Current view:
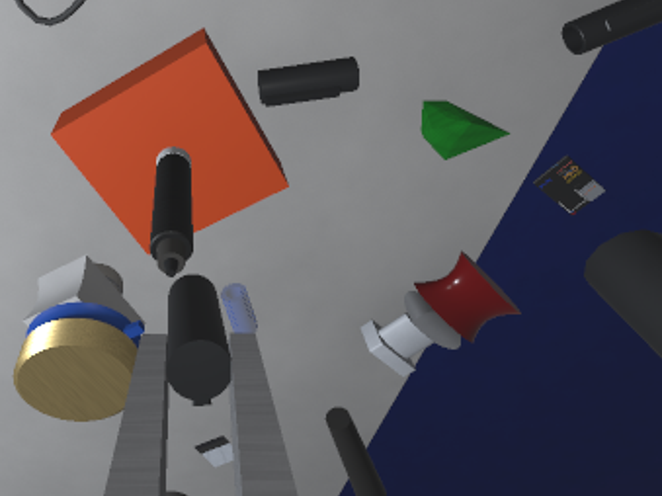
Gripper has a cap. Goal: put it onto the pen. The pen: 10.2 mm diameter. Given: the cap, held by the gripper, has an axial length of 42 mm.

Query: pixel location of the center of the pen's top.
[170, 273]
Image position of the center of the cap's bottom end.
[192, 296]
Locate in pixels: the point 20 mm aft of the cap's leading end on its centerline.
[195, 326]
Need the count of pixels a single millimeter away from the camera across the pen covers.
2.4
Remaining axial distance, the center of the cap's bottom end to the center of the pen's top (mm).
8.4 mm
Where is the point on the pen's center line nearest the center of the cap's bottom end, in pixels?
[170, 291]
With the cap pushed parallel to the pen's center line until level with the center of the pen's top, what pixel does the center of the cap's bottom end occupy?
[192, 278]
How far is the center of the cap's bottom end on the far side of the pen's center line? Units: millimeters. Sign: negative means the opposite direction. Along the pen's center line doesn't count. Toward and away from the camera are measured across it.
+2.1
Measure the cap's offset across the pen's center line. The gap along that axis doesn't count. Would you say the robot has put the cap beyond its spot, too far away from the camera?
Yes
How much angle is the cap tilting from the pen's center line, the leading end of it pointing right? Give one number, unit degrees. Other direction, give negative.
-1
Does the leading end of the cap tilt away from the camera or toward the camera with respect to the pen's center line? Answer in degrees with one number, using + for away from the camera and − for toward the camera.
+20
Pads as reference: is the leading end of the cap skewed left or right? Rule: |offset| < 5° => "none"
none
